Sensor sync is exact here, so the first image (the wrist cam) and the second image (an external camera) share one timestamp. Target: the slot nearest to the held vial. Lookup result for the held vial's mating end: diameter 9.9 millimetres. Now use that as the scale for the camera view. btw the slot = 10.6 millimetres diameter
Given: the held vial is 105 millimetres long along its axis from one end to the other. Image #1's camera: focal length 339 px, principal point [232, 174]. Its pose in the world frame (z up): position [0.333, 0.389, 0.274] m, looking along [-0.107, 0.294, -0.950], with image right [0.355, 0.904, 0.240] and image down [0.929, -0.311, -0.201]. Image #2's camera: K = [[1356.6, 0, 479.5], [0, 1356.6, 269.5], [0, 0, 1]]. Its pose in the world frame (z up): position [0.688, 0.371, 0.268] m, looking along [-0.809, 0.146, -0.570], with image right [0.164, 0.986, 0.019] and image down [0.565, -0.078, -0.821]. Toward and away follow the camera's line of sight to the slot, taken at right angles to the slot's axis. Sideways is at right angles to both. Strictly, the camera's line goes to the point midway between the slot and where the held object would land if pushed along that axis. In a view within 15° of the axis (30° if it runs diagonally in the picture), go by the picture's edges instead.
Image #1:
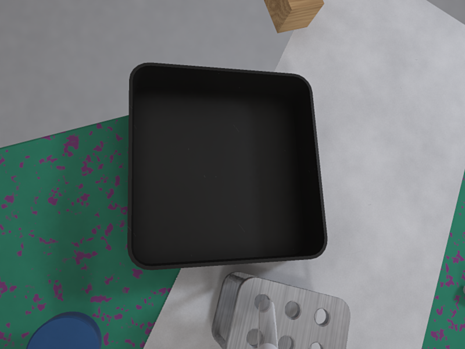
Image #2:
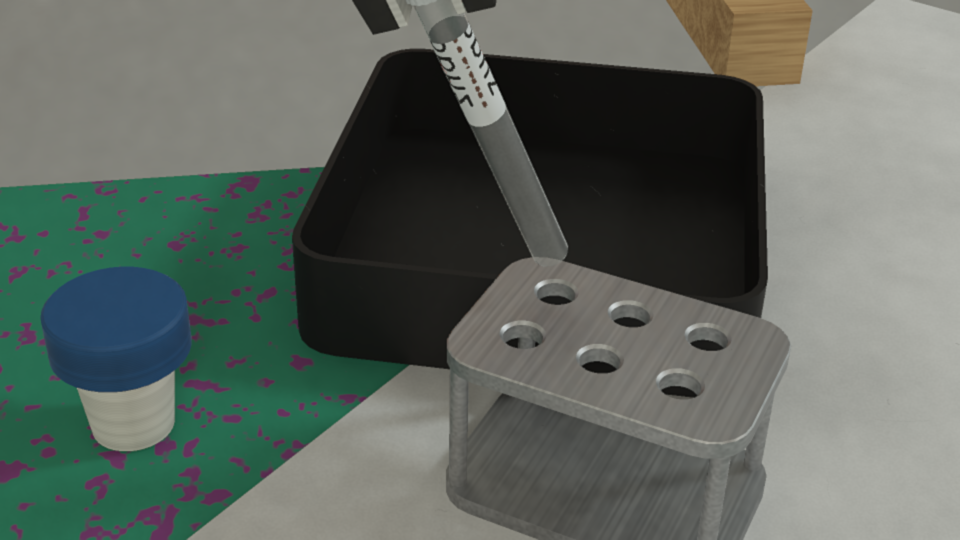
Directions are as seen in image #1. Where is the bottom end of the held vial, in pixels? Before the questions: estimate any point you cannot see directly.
[266, 306]
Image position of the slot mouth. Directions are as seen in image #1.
[263, 302]
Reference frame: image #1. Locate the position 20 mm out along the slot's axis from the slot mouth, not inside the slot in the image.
[273, 308]
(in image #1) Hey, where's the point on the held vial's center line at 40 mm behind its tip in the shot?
[267, 340]
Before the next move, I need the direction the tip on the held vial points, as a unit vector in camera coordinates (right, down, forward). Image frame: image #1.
[0.09, -0.04, 1.00]
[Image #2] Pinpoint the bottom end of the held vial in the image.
[551, 254]
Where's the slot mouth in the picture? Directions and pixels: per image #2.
[556, 291]
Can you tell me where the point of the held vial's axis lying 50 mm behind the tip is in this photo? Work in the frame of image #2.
[488, 117]
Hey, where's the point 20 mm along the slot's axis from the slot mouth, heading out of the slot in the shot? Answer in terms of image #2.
[560, 230]
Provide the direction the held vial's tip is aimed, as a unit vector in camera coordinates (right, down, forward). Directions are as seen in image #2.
[0.34, 0.66, 0.67]
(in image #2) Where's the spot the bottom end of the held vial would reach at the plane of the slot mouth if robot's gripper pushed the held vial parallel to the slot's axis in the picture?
[549, 291]
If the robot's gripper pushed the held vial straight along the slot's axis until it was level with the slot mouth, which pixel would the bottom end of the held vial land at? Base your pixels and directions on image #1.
[260, 303]
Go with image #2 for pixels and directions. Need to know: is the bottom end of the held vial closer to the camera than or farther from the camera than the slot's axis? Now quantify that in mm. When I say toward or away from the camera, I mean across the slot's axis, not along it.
farther, 0.1 mm
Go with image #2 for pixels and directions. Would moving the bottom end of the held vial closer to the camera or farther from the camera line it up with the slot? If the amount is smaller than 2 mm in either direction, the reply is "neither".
neither
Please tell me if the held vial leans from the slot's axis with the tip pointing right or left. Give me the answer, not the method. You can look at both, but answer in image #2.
right
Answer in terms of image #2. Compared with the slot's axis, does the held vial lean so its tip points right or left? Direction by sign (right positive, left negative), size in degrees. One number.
20
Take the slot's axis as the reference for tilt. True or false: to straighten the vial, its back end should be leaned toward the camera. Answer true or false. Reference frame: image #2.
false
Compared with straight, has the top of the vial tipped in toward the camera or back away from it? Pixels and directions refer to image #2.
It has tipped 12 degrees in toward the camera.
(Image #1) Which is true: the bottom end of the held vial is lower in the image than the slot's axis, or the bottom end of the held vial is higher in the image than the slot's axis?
lower
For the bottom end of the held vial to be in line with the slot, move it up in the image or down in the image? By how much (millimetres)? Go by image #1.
up, 1.0 mm
